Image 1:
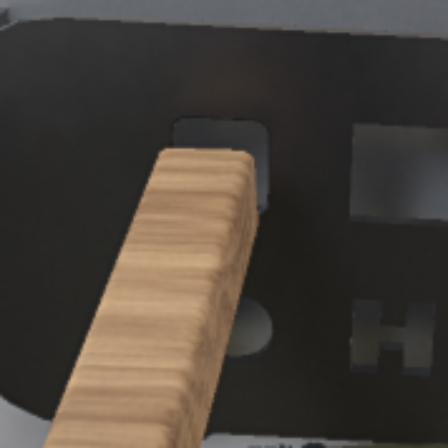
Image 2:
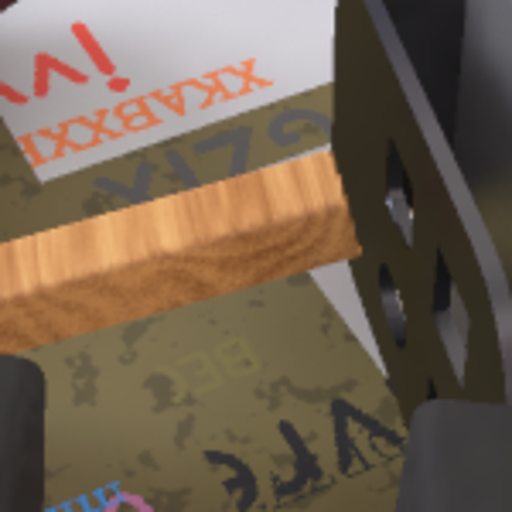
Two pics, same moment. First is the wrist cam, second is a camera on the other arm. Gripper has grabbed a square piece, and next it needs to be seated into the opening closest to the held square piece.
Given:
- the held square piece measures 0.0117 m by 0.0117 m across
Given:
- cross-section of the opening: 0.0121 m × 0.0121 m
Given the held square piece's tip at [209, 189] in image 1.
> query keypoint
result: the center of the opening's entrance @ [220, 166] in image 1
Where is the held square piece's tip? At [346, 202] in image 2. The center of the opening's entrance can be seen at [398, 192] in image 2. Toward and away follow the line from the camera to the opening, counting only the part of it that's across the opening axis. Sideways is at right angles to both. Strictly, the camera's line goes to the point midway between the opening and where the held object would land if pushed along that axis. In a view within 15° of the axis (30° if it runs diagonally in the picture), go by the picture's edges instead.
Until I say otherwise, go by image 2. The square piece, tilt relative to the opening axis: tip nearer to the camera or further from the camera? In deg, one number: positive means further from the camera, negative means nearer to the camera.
-10

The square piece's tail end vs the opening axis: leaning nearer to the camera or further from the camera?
Further

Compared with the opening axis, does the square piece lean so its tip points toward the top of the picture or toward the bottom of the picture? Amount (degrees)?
Up, 6 degrees

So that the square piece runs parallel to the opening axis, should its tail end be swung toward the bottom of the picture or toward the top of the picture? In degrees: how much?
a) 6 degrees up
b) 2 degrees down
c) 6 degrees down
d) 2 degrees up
a

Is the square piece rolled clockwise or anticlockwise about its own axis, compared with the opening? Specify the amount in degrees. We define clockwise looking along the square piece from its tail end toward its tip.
Anticlockwise, 2 degrees

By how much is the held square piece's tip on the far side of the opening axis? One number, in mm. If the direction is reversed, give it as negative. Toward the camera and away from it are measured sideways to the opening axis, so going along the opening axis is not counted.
0.7

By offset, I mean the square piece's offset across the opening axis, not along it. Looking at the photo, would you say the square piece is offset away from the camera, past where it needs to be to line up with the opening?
Yes
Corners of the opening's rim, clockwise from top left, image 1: [172, 117], [268, 122], [266, 213], [173, 208]
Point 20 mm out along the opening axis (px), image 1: [198, 222]
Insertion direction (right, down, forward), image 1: [0.02, -0.42, 0.91]
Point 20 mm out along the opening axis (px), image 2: [255, 216]
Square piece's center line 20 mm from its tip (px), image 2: [205, 242]
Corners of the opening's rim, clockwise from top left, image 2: [388, 131], [413, 190], [409, 254], [385, 195]
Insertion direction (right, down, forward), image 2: [0.98, -0.16, 0.10]
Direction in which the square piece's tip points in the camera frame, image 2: [0.96, -0.27, -0.07]
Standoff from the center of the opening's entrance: 7.3 mm
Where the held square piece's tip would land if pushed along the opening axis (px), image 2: [397, 193]
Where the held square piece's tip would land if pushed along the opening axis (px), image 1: [216, 170]
